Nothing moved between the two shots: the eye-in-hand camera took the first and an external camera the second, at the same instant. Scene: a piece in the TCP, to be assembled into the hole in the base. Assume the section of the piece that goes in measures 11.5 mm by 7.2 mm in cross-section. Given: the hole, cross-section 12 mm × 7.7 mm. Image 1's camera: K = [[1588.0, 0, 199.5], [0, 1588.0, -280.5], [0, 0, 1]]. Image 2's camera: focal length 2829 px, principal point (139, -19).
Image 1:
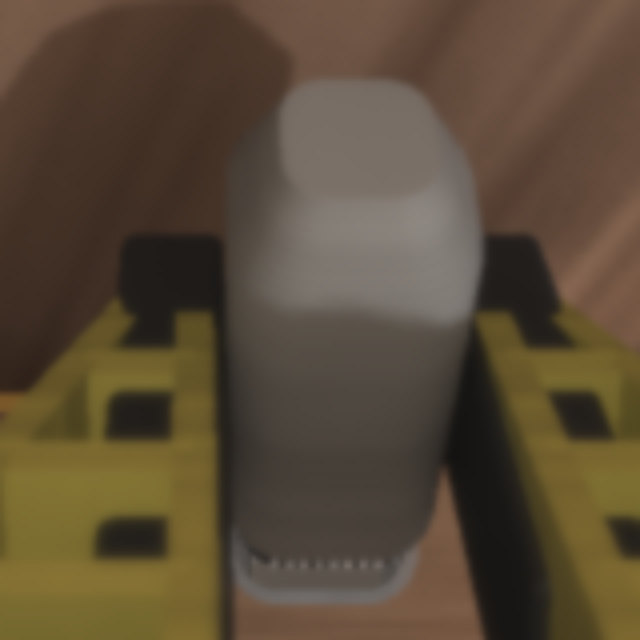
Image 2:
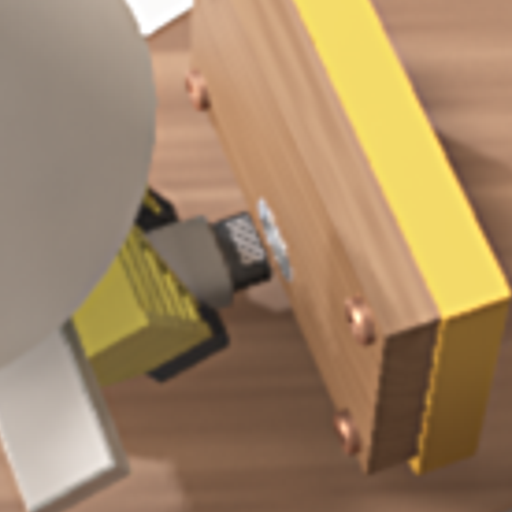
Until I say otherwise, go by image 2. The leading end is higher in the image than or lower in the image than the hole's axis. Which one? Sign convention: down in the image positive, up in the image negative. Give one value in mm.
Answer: -0.1
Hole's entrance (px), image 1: (318, 533)
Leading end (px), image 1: (322, 515)
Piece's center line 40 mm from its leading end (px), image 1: (356, 158)
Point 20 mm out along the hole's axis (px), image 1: (333, 382)
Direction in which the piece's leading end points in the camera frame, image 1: [0.00, 0.79, 0.62]
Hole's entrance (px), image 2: (275, 240)
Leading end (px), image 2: (259, 245)
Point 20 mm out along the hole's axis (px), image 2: (155, 281)
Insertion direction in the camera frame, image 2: [0.94, -0.30, 0.17]
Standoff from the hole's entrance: 2.6 mm
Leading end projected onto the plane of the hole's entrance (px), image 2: (274, 240)
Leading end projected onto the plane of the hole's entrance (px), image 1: (320, 533)
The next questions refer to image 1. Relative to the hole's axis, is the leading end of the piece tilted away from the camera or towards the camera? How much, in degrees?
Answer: 0.0°
